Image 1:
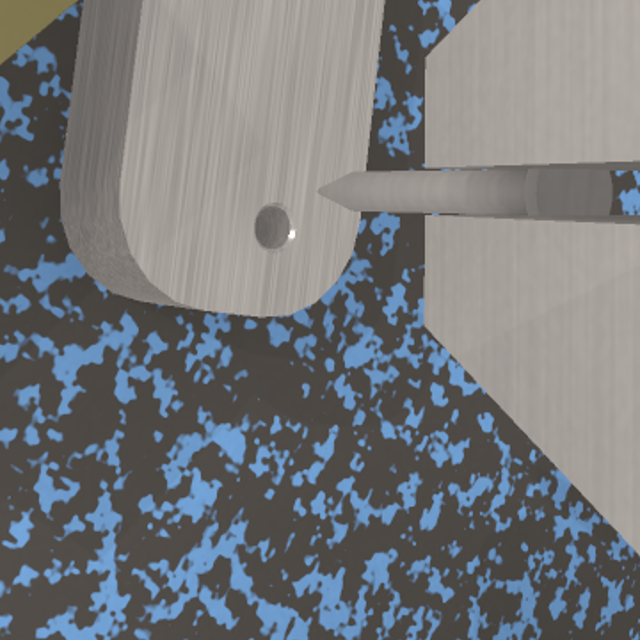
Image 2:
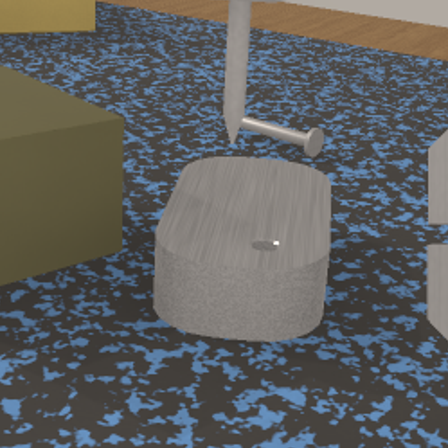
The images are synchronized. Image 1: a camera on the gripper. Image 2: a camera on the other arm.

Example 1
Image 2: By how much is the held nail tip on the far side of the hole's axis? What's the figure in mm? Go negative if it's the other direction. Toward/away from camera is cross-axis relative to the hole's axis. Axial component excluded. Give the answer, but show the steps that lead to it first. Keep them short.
Image 2: tip at [232, 143], hole at [264, 244]
Image 1: tip at [319, 191], hole at [275, 227]
Let g be the gap along the axis, d the offset away from image 2's camera, and s the offset to the right in image 2
s ≈ -5.7 mm
In image 2 it looks 13.7 mm out along the axis: 0.91 g + 0.41 d + 0.01 s = 13.7
In image 1 it looks -3.0 mm across the axis (down is positive): -1.0 d + 0.03 s = -3.0
Solving: g = 13.8 mm, d = 2.8 mm
=> +2.8
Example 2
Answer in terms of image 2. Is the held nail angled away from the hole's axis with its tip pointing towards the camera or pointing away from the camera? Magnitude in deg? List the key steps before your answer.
If it were straight, the held nail would be seen about 72° from end-on
It's seen about 72° from end-on
Its back end leans 72 - 72 = 0°
=> 0 degrees
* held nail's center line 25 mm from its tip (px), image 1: [559, 192]
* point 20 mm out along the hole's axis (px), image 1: [425, 234]
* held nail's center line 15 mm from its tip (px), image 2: [238, 37]
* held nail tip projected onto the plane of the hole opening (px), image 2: [226, 233]
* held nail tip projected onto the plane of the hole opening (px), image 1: [223, 190]
